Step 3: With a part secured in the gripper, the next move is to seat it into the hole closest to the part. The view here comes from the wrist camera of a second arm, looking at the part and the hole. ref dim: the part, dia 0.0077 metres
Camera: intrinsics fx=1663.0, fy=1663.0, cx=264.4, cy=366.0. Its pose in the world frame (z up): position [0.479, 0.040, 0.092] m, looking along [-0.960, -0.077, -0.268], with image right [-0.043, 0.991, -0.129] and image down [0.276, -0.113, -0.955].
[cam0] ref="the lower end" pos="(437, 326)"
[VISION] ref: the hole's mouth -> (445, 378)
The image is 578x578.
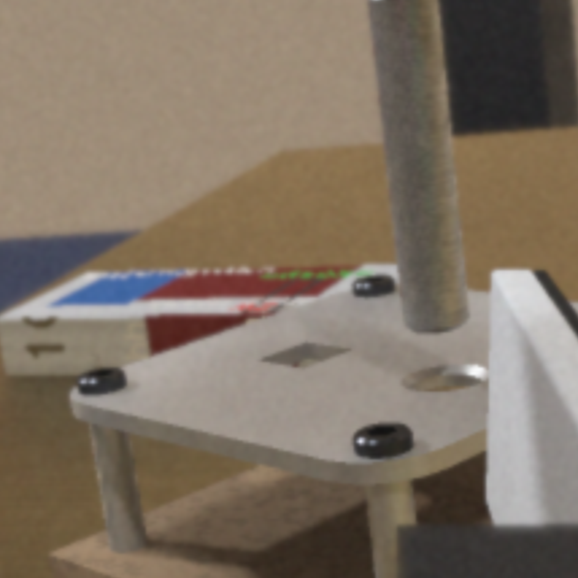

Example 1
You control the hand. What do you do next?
It's lined up and straight, so push it straight in.
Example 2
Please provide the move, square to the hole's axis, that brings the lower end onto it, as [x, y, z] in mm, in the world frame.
[0.1, 0.3, 0.0]
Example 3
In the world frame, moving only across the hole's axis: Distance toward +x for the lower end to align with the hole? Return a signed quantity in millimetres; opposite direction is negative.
0.1
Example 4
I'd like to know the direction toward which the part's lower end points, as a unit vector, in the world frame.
[0.00, 0.00, -1.00]
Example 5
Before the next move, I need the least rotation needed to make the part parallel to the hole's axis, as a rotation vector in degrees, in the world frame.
[0, 0, 0]
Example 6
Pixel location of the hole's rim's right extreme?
(482, 374)
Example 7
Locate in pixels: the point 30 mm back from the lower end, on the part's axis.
(409, 67)
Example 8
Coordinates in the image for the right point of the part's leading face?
(463, 323)
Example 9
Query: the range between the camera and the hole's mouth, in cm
19.6 cm
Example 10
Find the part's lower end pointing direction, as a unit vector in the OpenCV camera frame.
[0.13, 0.95, 0.27]
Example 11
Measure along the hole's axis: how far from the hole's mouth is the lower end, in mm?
6.3 mm
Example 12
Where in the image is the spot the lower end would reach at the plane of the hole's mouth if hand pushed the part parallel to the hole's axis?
(442, 378)
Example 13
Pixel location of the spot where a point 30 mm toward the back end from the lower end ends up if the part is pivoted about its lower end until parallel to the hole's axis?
(409, 67)
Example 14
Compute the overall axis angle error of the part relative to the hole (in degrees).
0 degrees
